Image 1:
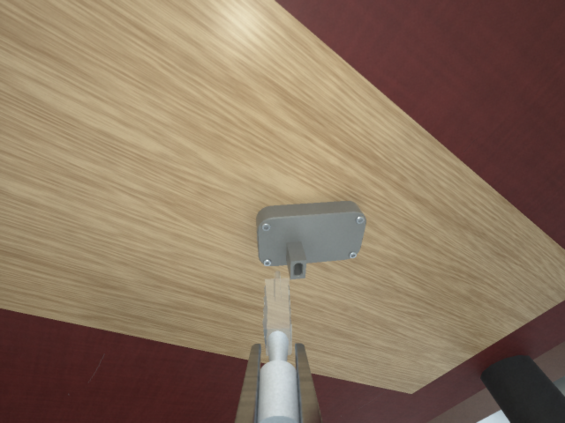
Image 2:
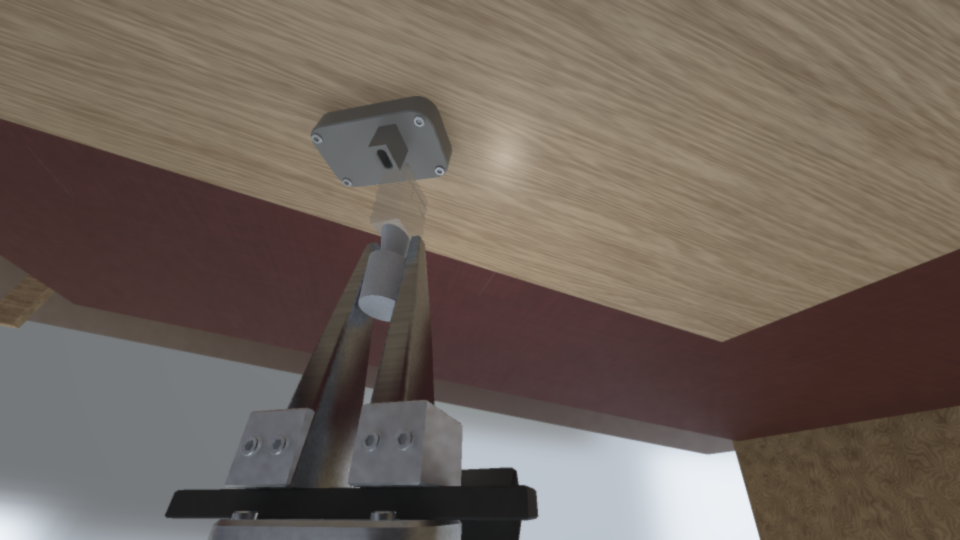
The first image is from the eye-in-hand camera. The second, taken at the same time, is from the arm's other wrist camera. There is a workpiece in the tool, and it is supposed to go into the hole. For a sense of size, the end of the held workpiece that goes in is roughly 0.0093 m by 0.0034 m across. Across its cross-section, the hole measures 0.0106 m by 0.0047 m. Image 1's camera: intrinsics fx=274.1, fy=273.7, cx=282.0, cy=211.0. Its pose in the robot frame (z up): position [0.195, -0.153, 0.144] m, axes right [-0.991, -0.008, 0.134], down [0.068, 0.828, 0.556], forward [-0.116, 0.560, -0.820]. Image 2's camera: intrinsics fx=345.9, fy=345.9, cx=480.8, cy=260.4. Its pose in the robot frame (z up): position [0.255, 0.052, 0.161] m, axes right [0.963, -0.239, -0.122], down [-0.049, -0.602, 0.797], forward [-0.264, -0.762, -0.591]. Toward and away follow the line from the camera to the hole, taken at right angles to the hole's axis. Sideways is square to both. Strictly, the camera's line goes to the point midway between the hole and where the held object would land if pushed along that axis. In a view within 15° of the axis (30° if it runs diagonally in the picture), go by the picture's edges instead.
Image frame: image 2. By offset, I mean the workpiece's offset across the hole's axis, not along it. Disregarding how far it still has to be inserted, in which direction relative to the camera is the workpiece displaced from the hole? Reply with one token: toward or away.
toward
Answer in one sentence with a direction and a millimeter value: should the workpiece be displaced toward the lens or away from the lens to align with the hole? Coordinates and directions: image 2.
It should be displaced 6.6 mm away from the lens.
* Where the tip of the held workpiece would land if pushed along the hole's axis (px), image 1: (276, 268)
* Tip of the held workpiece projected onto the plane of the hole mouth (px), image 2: (412, 161)
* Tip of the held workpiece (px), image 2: (408, 170)
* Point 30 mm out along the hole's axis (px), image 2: (364, 203)
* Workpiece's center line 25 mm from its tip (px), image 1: (277, 313)
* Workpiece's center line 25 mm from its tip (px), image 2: (401, 209)
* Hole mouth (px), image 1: (298, 270)
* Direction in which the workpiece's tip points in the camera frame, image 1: [-0.02, -0.52, 0.85]
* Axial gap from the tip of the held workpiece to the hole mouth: 6.4 mm
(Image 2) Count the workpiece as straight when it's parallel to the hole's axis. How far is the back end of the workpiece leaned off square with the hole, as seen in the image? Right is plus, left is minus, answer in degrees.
7°
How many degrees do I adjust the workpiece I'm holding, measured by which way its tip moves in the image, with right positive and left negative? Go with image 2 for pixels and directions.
7°
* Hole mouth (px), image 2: (384, 159)
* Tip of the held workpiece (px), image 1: (277, 276)
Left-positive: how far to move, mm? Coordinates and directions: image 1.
-12.5 mm
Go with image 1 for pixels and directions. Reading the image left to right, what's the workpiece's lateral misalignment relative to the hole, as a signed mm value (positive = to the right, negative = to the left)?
-12.5 mm
